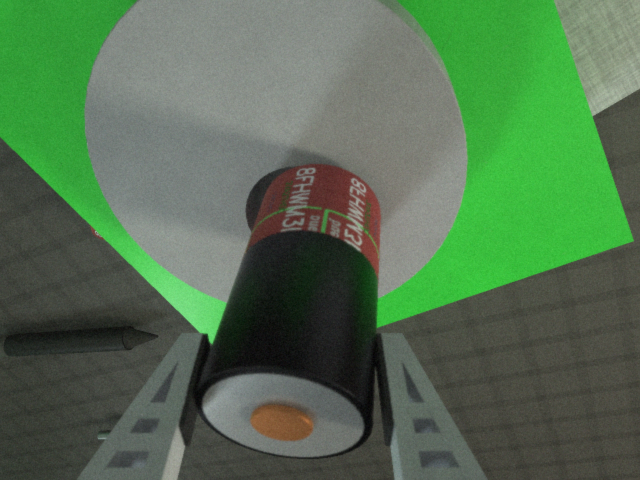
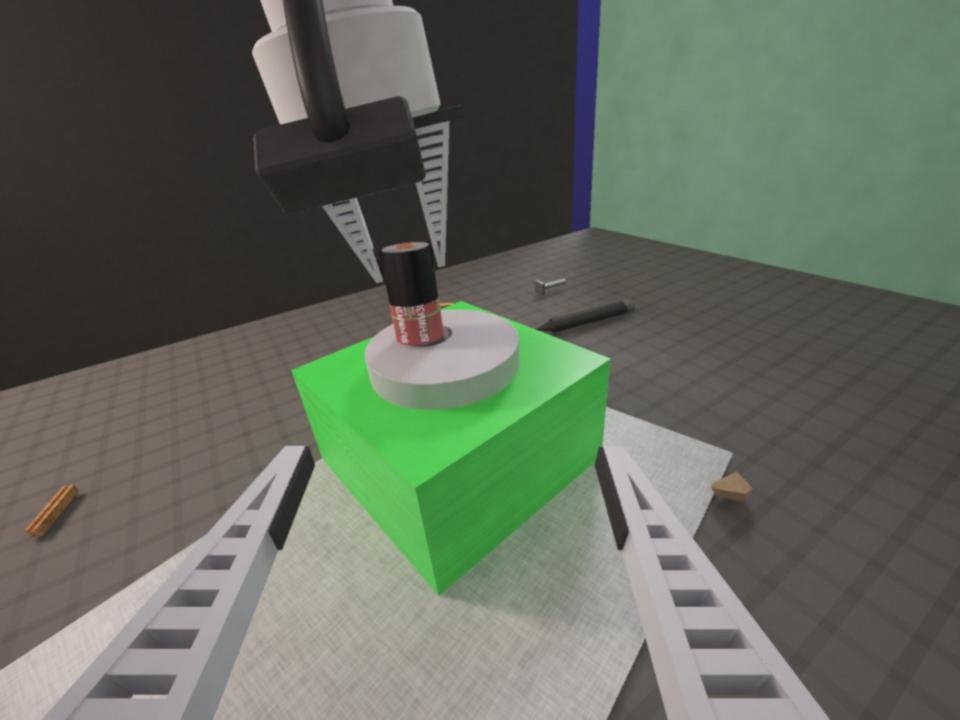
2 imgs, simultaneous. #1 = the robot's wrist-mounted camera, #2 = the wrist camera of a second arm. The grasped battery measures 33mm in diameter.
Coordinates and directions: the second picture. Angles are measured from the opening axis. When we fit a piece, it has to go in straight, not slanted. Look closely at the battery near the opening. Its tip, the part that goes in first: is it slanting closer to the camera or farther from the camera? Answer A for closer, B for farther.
A

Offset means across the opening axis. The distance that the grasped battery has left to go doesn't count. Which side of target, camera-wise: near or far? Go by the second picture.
Near.

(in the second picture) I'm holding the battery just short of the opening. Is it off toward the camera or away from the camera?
It's off toward the camera.

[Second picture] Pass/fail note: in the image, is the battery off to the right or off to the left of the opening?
Off to the left
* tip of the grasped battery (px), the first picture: (321, 213)
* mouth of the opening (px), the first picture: (303, 219)
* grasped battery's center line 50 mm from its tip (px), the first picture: (292, 368)
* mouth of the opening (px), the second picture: (428, 335)
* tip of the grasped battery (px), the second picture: (420, 336)
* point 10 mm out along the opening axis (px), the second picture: (426, 322)
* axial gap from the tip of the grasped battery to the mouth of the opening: 1.6 mm
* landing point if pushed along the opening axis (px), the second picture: (420, 338)
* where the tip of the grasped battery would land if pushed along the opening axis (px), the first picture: (322, 210)
